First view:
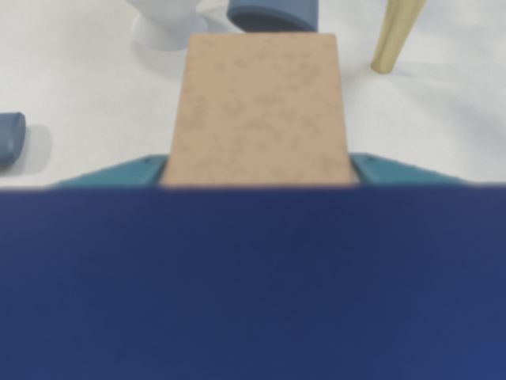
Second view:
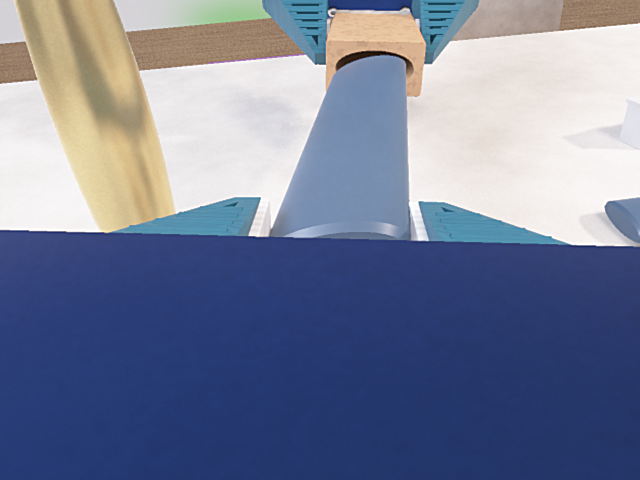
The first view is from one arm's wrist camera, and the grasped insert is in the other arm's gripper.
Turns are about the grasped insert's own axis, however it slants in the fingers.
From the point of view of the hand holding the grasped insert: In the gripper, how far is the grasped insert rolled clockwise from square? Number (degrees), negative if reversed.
-15.5
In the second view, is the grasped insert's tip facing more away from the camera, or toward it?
away
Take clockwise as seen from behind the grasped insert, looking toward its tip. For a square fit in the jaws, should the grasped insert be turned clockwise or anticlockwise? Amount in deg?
clockwise, 15.5°
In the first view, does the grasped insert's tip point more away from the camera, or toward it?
toward
